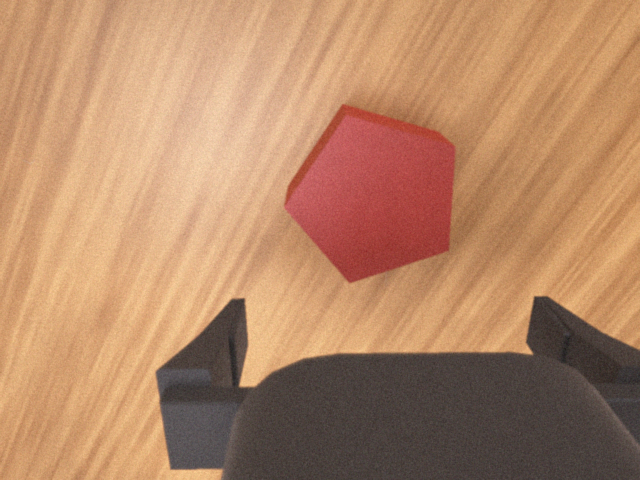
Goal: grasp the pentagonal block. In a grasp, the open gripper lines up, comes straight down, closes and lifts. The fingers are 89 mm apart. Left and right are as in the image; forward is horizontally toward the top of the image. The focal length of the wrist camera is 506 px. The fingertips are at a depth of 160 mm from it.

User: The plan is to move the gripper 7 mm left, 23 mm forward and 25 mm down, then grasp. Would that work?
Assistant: Yes

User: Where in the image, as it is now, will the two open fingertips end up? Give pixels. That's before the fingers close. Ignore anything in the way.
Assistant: (233, 223) and (492, 221)

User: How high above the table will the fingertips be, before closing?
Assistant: 14 mm
